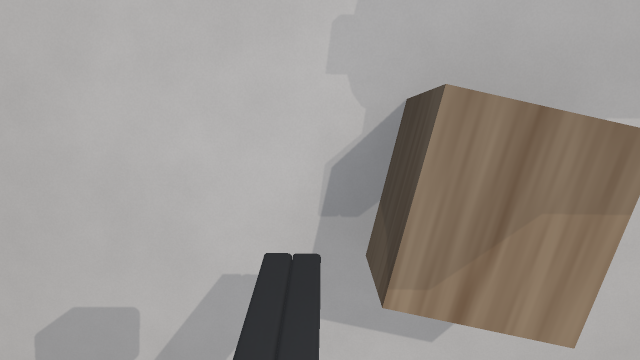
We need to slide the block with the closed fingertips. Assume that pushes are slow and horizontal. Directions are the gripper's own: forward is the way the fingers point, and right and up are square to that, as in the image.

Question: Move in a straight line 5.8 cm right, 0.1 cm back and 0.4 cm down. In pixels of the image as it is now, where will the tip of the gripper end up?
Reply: (470, 291)

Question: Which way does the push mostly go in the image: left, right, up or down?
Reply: right

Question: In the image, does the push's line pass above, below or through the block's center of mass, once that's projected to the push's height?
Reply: Below it

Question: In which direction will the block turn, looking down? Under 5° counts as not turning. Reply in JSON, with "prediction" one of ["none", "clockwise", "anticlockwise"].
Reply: {"prediction": "anticlockwise"}

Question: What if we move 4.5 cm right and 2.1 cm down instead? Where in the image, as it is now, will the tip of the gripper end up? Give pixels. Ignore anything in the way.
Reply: (423, 323)

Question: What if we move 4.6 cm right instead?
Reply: (436, 278)
